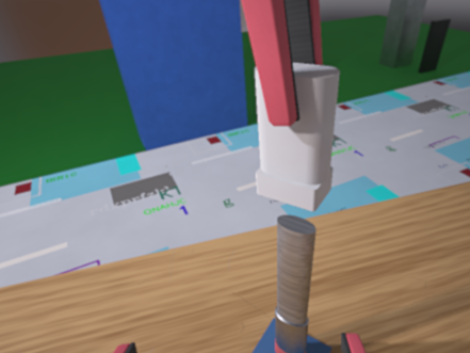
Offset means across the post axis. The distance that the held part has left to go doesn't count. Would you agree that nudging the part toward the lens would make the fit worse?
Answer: No

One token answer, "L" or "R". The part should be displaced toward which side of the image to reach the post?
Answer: R

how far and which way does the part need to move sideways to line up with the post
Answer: 1.3 mm right

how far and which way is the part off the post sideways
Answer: 1.3 mm left
